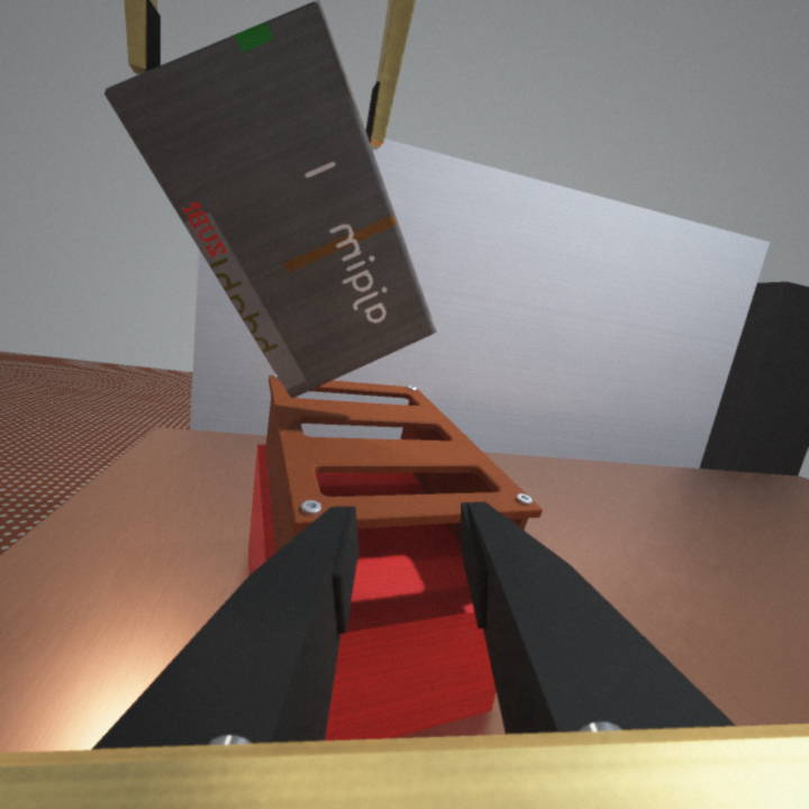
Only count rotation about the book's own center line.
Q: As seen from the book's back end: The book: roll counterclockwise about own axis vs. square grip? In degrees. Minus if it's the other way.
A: 1

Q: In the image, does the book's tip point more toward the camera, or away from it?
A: away

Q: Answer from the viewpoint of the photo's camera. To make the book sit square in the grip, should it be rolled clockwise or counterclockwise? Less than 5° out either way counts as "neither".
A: neither
